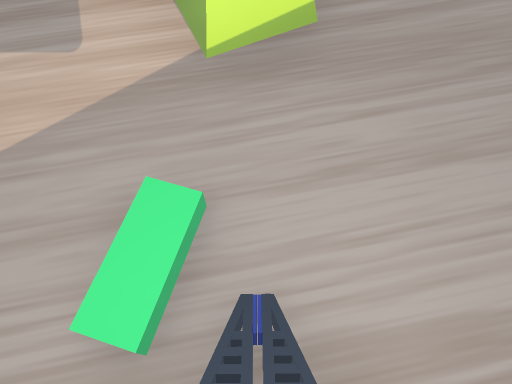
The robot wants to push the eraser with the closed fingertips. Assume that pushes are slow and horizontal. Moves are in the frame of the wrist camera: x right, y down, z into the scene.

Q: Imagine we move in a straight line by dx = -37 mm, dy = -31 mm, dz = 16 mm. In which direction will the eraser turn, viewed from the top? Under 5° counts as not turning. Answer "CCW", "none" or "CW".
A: CCW
